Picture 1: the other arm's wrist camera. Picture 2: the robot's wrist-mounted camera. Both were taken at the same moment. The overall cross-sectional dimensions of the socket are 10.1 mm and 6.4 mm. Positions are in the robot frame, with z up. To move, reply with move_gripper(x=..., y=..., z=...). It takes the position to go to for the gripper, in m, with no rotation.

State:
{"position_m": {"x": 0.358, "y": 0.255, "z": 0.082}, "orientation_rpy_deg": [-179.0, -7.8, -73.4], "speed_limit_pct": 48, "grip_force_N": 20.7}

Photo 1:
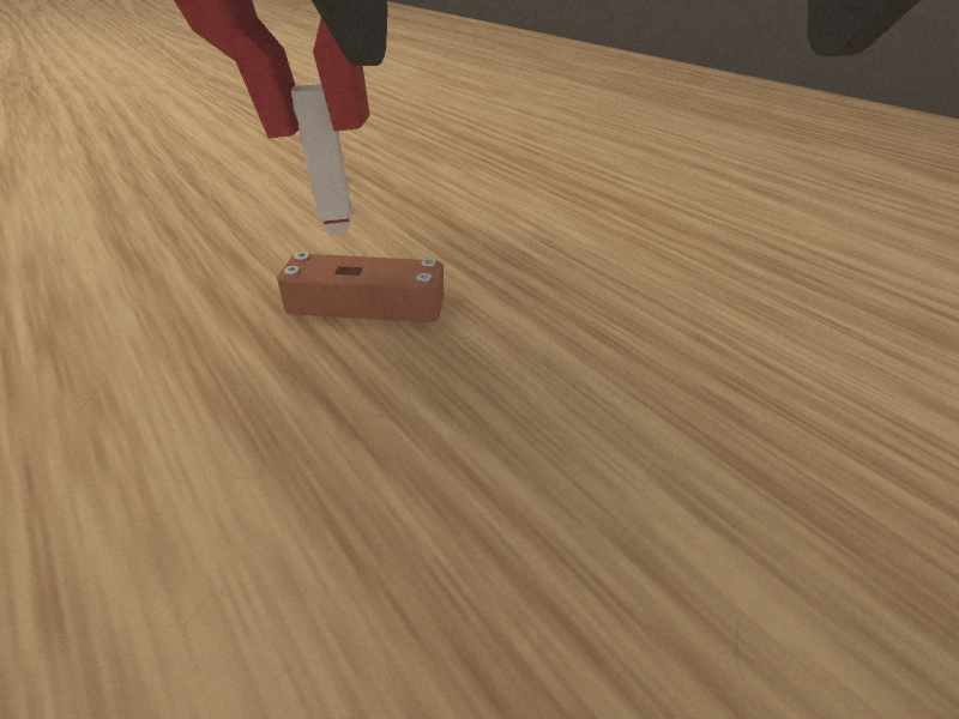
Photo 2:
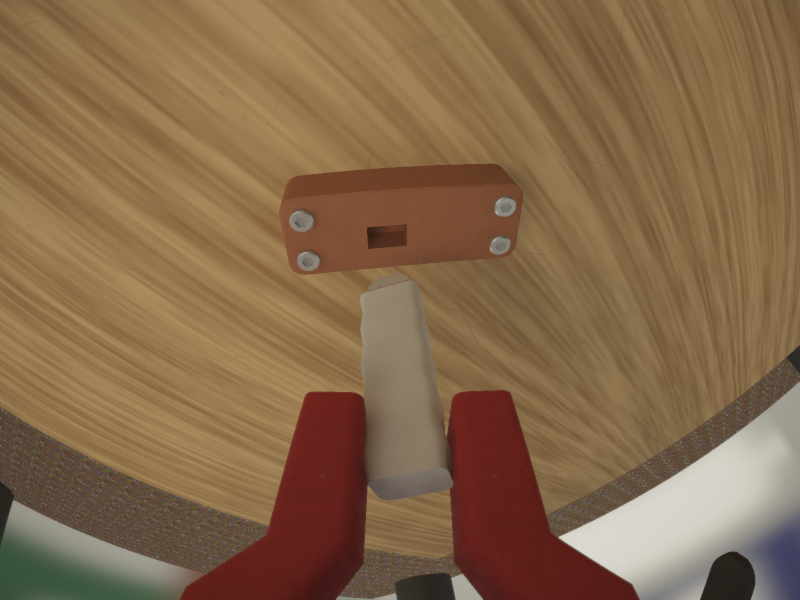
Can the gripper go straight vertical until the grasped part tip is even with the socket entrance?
move_gripper(x=0.358, y=0.255, z=0.066)
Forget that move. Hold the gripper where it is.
move_gripper(x=0.358, y=0.255, z=0.082)
